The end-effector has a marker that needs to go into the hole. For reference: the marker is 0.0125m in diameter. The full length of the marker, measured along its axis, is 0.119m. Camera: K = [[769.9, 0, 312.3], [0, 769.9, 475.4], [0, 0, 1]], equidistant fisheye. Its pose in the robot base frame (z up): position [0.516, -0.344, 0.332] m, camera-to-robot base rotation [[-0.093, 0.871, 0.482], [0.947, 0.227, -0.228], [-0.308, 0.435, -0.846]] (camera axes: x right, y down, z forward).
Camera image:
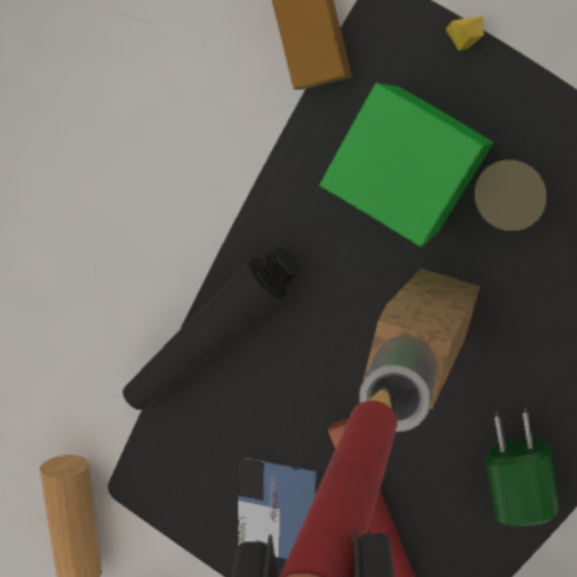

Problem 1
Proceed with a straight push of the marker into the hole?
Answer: Not yet. Tilt the marker's rear end 2° farther from the camera, pivoting on its leading end. Move the marker 0.4 cm right and 0.5 cm farther from the camera. Then slide it straight in.
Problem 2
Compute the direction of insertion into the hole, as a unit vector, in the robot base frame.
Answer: [-0.01, -0.10, -1.00]
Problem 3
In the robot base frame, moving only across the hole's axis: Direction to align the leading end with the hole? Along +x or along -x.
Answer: +x
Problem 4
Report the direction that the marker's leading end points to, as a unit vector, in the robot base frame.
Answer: [0.02, -0.11, -0.99]
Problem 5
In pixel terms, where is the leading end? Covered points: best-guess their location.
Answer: (385,389)
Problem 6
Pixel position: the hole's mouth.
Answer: (394,399)
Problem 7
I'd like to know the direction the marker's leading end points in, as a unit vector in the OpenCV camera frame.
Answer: [0.20, -0.44, 0.88]
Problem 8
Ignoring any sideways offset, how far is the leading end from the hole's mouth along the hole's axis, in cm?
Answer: 0.6 cm
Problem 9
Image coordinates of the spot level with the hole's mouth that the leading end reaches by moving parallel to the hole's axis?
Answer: (388,382)
